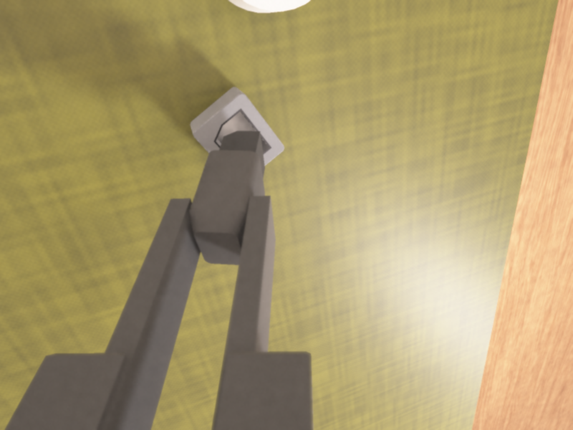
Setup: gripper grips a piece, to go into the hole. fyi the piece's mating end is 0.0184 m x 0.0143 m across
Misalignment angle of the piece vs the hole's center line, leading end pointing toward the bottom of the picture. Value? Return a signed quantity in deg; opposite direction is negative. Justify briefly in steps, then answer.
Leading end at (244, 149)
30 mm back along its center line: (230, 209)
If it were straight, that would be at (263, 177)
The difference has a component of 33.0 px toward the bottom of the picture
At about 2.8 px/mm, that's 33.0 / 2.8 = 11.8 mm
Its tail end leans asin(11.8 / 30) = 23° that way, so its leading end points toward the top of the picture
Final answer: -23
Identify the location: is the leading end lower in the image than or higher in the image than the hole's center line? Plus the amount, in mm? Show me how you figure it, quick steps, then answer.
Leading end at (244, 149), hole at (241, 141)
Gap along the axis ≈ 7.0 mm
Pushed straight in, it lands at (241, 144)
Its miss has a component of 2.8 px toward the bottom of the picture
Scale that way ≈ 2.43 px/mm
Offset = 2.8 / 2.43 = 1.2 mm
Final answer: 1.2 mm lower
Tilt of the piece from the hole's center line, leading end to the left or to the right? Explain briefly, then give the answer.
Leading end at (244, 149)
30 mm back along its center line: (230, 209)
If it were straight, that would be at (263, 177)
The difference has a component of 32.9 px to the left
At about 3.05 px/mm, that's 32.9 / 3.05 = 10.8 mm
Its tail end leans asin(10.8 / 30) = 21° that way, so its leading end points to the right
Final answer: right
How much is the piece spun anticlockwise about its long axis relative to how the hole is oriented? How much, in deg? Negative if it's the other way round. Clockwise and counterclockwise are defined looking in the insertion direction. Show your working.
Across its leading end, its midline runs from (226, 149) to (262, 150)
Matched to the hole, that would run from (230, 156) to (259, 142)
So it's rolled about 30° clockwise
Final answer: -30
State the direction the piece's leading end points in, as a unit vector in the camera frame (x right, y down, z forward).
[0.08, -0.77, 0.63]
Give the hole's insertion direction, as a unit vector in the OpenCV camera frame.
[-0.31, -0.44, 0.84]
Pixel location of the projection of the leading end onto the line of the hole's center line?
(244, 146)
